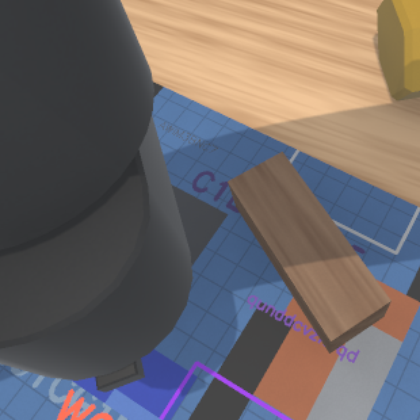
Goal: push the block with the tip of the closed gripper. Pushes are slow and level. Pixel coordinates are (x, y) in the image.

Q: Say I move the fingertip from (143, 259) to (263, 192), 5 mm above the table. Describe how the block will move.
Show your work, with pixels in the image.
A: In the image, it goes mostly right.
The center of mass is at (305, 248). Projected to the push's height, it's at (305, 255).
The push's line passes above the center of mass.
Pushing right, above the center of mass, turns it clockwise.
Answer: It slides, and turns clockwise by about 25° (seen from above).
